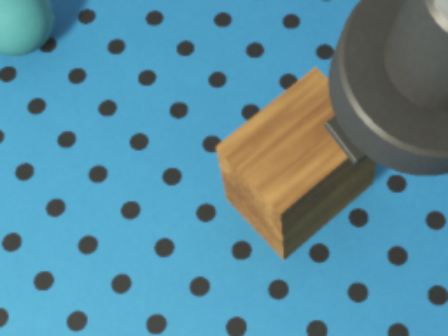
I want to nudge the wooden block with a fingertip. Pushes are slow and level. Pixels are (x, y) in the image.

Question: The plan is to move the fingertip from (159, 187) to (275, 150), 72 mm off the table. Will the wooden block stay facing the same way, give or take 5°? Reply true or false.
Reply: true

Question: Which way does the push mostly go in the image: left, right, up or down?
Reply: right
